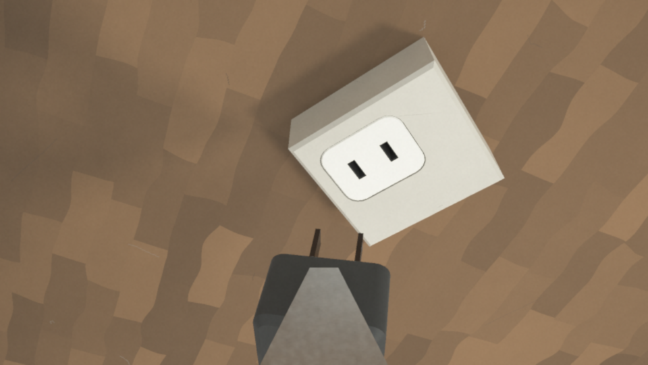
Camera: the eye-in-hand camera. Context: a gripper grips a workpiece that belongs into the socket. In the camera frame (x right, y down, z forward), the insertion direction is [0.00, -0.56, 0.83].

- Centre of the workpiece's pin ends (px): [339, 237]
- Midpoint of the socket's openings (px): [372, 160]
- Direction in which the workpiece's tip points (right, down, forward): [0.15, -0.61, 0.78]
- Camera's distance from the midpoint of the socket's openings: 18.4 cm

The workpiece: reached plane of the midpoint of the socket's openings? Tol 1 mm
No
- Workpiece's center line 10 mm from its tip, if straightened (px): [340, 260]
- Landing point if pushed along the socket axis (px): [337, 180]
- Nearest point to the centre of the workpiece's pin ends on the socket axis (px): [380, 216]

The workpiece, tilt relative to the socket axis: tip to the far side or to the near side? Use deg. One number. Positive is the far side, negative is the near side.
-3

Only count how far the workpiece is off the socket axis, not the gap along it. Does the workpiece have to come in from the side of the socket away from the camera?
Yes

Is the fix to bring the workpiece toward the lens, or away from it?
Toward the lens, 6.6 mm.

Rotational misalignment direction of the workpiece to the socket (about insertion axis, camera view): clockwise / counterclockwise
clockwise

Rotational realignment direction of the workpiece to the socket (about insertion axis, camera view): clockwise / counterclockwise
counterclockwise

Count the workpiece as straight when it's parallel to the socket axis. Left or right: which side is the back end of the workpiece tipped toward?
Left

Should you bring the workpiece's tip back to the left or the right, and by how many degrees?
The left, 9°
